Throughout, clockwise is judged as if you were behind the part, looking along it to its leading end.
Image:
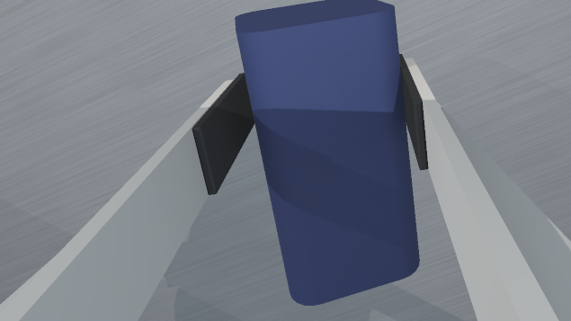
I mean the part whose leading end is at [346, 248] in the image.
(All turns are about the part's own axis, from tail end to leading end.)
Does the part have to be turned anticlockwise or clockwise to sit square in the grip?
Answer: clockwise
